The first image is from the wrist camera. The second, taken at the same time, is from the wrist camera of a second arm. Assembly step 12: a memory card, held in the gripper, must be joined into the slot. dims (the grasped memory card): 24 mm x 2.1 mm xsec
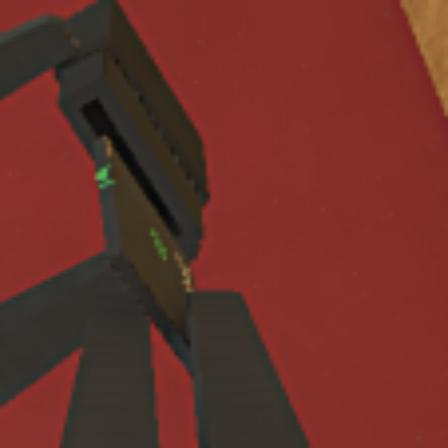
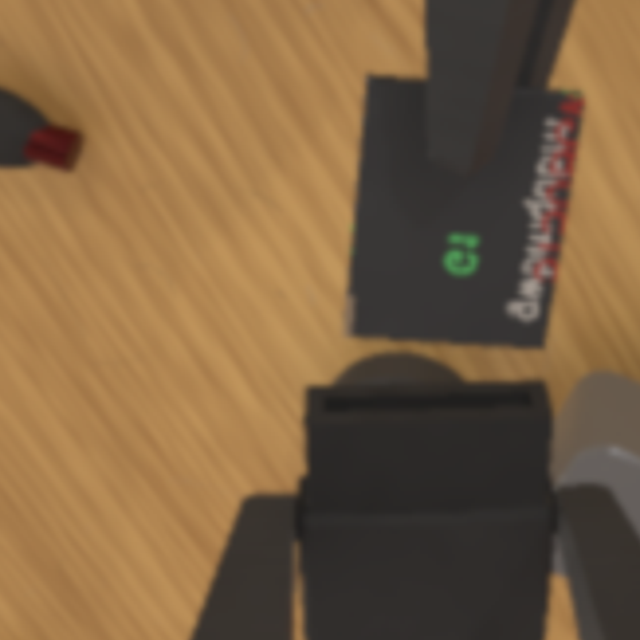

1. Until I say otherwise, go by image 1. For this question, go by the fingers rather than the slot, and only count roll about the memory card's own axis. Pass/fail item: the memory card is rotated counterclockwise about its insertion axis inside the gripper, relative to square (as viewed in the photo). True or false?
True
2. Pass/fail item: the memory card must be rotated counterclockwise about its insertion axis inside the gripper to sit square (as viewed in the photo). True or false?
False
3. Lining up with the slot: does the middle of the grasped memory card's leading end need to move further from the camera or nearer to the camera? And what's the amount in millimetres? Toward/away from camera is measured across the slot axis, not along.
1.3 mm nearer
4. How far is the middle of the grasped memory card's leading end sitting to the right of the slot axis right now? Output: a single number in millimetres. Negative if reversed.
1.5
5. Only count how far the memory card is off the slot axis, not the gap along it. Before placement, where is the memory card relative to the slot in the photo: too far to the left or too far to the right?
It's too far to the right.
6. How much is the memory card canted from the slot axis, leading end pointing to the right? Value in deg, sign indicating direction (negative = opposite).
-5
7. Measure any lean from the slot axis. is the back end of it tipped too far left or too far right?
right
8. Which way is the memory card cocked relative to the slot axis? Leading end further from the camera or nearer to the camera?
Nearer
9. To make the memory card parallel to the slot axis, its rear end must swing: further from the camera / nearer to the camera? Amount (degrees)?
4 degrees nearer
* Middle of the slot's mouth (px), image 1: (132,171)
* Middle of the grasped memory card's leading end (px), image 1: (141,203)
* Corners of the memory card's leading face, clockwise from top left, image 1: (92,142), (105,134), (189,260), (176,267)
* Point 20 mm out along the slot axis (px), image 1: (131,229)
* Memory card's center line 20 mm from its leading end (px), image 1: (155,275)
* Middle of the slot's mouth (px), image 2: (427,401)
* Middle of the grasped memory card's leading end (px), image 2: (443,340)
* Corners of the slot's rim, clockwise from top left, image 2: (324,396), (528,391), (532,406), (324,411)
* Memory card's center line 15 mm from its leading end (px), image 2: (458,226)
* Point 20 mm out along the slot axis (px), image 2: (429,257)
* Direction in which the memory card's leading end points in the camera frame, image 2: [-0.09, 0.91, 0.40]
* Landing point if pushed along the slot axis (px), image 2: (442,398)
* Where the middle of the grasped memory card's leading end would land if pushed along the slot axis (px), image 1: (141,179)
